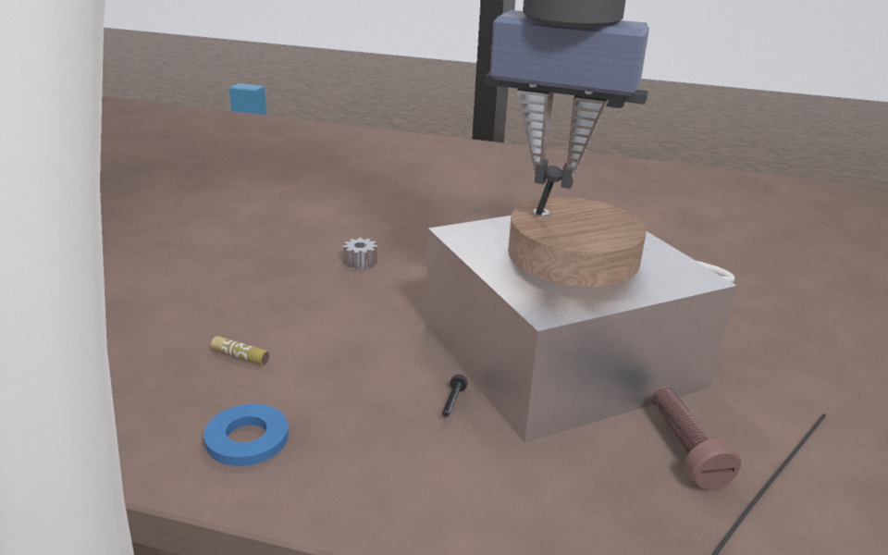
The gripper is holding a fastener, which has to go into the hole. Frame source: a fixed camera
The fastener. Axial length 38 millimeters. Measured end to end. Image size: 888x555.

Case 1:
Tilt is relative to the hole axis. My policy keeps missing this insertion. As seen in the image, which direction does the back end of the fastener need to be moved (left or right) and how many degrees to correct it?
Left, 11 degrees
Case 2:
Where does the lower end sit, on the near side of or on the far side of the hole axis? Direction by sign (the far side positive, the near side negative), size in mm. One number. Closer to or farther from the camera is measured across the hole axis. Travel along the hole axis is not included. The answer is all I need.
-11
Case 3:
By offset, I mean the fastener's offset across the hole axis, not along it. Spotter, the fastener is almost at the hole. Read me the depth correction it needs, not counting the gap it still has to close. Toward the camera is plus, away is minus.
-11 mm
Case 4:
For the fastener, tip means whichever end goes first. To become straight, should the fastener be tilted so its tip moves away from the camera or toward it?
It should be tilted so its tip moves toward the camera.
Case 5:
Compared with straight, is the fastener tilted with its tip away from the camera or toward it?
It's tilted with its tip away from the camera.
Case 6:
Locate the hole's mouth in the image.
(541, 211)
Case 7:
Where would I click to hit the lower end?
(538, 213)
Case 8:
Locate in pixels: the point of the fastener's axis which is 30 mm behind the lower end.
(551, 180)
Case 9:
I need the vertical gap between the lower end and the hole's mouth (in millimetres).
3 mm
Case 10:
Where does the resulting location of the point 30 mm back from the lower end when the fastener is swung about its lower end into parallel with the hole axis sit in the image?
(543, 171)
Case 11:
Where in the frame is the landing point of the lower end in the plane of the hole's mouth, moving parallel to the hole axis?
(538, 216)
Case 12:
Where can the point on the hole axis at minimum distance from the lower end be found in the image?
(541, 207)
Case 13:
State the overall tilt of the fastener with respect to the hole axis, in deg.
21°
